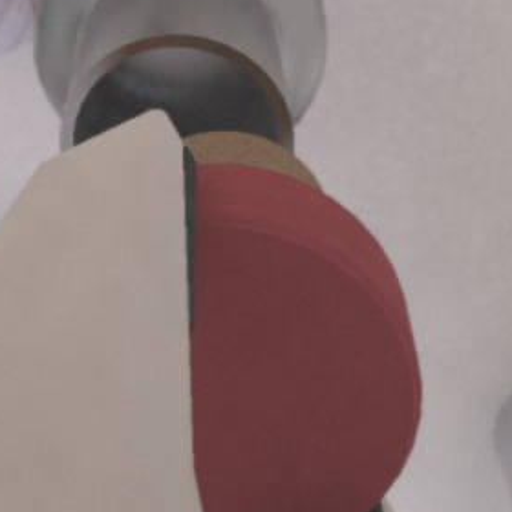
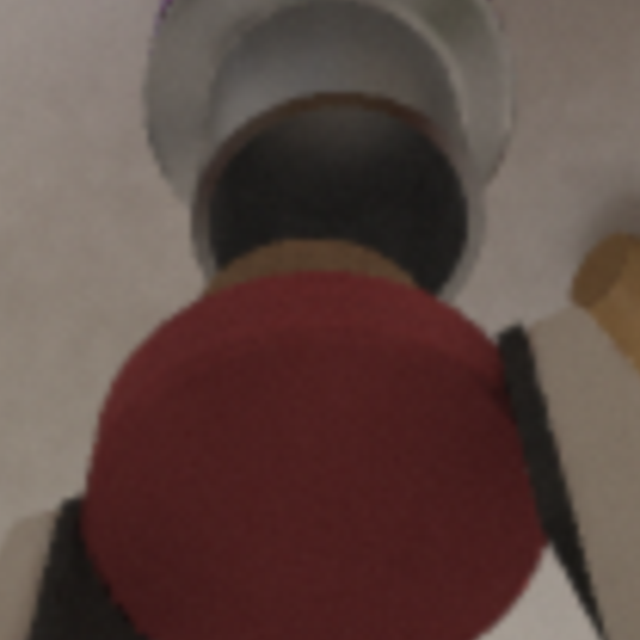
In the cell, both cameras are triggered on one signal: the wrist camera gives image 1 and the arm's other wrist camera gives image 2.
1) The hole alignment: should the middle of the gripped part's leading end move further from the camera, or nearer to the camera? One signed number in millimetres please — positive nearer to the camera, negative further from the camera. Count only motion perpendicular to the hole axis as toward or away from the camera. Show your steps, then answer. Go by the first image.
The first image: leading end at (226, 227), hole at (176, 144)
The second image: leading end at (310, 353), hole at (338, 227)
Let g be the gap along the axis, d the offset away from the first image's camera, and s the offset to the right in the first image
s ≈ 6.6 mm
In the first image it looks 10.0 mm out along the axis: 0.46 g + 0.88 d - 0.04 s = 10.0
In the second image it looks -3.7 mm across the axis (right is positive): -1.0 d - 0.09 s = -3.7
Solving: g = 16.4 mm, d = 3.1 mm
=> 3.1
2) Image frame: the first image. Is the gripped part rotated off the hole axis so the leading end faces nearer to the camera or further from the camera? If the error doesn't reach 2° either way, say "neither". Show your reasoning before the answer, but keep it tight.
Leading end at (226, 227)
30 mm back along its center line: (220, 387)
If it were straight, that would be at (235, 391)
The difference has a component of 2.8 px nearer to the camera
At about 8.56 px/mm, that's 2.8 / 8.56 = 0.3 mm
Its back end leans asin(0.3 / 30) = 1° that way, so its leading end points further from the camera
=> neither
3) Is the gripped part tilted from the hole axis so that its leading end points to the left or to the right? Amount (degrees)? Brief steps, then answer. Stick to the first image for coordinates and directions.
Leading end at (226, 227)
30 mm back along its center line: (220, 387)
If it were straight, that would be at (235, 391)
The difference has a component of 14.8 px to the left
At about 9.86 px/mm, that's 14.8 / 9.86 = 1.5 mm
Its back end leans asin(1.5 / 30) = 3° that way, so its leading end points to the right
=> Right, 3°
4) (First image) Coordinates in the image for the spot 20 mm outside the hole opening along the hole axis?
(174, 222)
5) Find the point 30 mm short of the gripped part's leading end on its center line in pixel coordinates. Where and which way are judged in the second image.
(318, 521)
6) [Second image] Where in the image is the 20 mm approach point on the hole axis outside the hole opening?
(344, 318)
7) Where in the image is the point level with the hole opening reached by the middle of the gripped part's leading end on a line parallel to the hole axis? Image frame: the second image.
(309, 277)
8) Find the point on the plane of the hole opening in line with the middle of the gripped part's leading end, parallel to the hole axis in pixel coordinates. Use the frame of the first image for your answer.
(223, 164)
